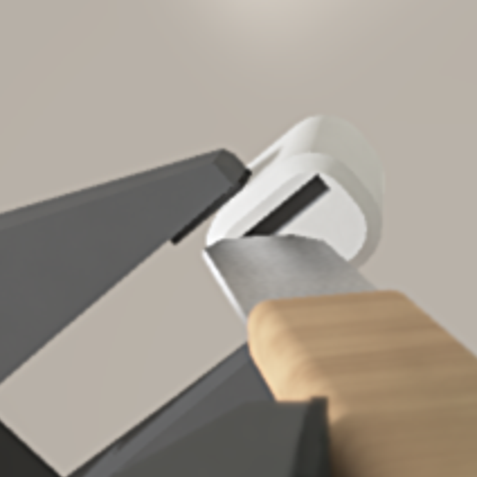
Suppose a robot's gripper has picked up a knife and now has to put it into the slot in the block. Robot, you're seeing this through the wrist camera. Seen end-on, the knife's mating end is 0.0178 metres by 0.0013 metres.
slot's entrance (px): (277, 220)
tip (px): (256, 238)
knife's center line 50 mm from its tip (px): (323, 318)
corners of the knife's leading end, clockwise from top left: (219, 239), (292, 234), (292, 238), (219, 243)
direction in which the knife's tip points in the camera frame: [-0.30, -0.34, 0.89]
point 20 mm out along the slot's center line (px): (264, 253)
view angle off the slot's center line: 14.6 deg

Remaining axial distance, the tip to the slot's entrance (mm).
Unclear when looking along the axis: probably 2 to 23 mm. A side view would help.
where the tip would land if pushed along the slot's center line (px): (262, 223)

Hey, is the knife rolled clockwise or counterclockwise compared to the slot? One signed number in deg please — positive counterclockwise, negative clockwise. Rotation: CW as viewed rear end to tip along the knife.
-38.1

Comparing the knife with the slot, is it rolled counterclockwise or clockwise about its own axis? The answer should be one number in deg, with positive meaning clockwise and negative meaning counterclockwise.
+38.1

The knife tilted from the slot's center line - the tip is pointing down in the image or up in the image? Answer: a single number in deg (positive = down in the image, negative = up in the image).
+3.0

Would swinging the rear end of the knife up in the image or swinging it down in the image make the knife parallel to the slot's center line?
down

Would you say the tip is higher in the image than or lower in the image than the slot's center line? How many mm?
0 mm

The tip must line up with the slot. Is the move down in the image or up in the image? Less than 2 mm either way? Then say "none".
none

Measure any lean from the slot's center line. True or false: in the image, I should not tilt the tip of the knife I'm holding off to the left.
True

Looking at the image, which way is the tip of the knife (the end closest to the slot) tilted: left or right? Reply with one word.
left
